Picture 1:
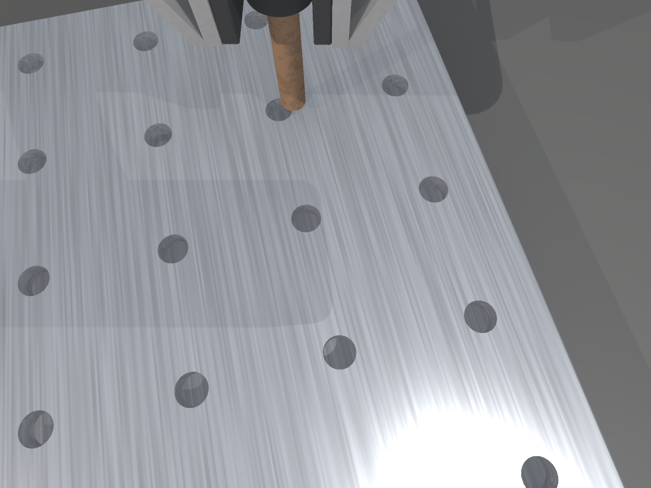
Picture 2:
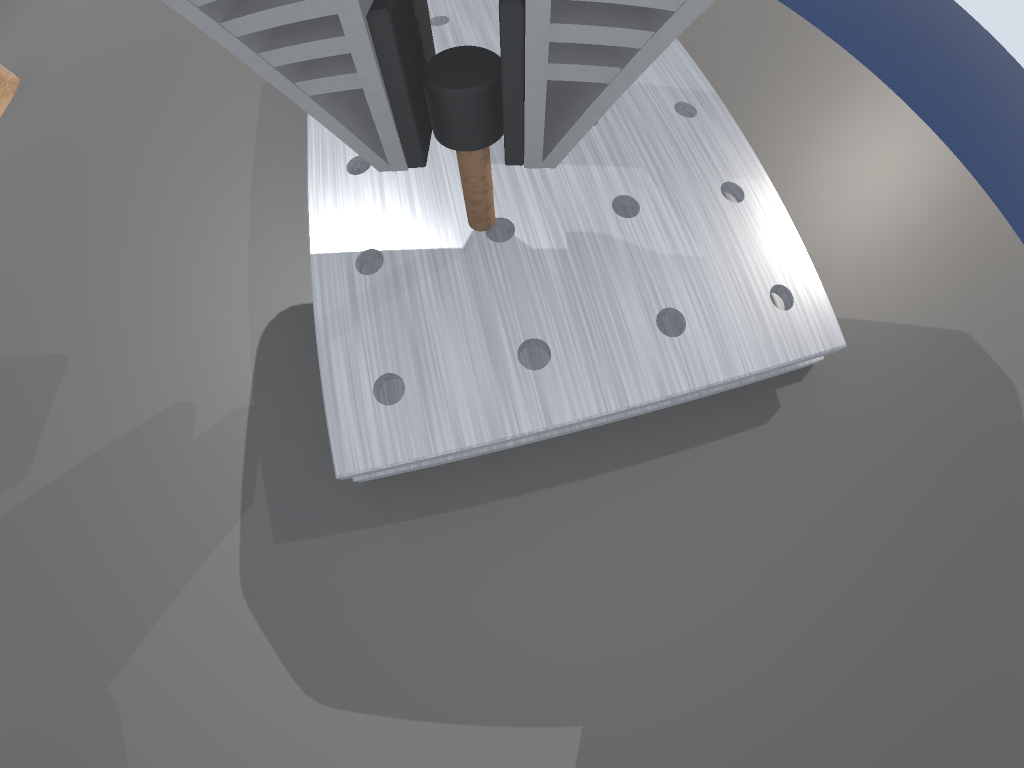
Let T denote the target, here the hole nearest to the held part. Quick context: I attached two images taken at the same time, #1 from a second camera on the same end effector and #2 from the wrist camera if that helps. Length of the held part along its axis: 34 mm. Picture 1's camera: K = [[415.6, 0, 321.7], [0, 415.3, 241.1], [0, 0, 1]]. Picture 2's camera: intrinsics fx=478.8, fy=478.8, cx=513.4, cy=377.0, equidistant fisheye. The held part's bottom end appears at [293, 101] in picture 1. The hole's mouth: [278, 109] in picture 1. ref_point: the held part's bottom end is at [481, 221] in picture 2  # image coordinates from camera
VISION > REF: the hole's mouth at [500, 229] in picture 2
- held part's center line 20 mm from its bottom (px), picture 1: [282, 12]
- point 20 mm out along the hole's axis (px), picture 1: [264, 26]
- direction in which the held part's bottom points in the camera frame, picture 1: [0.01, 0.33, 0.94]
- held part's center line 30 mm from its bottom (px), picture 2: [465, 90]
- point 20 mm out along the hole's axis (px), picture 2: [494, 155]
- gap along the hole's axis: 0.0026 m
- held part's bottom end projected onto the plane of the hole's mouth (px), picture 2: [482, 229]
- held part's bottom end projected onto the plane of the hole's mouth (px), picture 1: [294, 110]

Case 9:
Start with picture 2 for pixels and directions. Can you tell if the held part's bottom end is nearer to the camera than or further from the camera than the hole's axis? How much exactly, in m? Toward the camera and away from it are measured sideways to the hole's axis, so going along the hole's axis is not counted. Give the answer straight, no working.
further, 0.0005 m

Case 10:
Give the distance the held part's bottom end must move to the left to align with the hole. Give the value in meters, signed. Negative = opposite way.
-0.0030

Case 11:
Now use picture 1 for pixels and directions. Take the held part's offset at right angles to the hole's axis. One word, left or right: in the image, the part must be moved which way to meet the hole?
left

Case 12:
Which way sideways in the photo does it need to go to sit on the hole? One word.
left

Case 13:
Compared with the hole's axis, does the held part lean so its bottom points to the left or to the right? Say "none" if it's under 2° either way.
none
